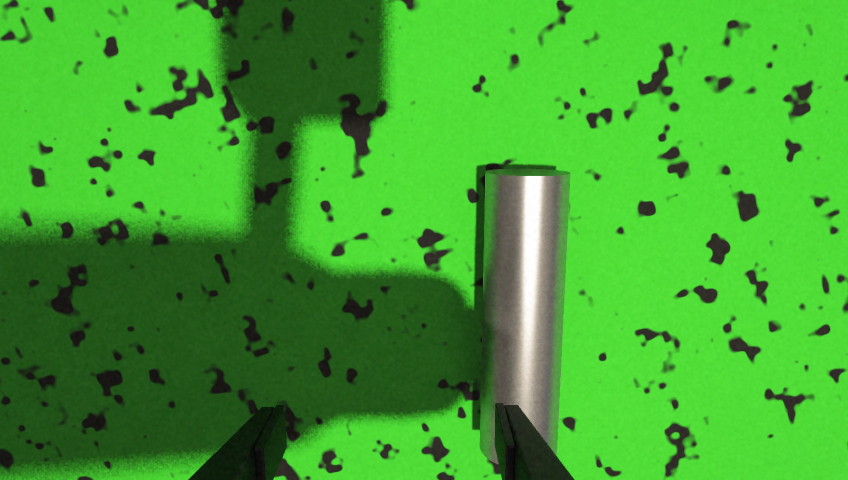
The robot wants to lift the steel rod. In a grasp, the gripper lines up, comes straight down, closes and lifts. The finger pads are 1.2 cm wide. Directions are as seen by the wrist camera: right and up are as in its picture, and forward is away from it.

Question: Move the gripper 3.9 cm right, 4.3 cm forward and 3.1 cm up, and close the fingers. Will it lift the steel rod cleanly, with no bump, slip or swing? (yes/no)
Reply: yes
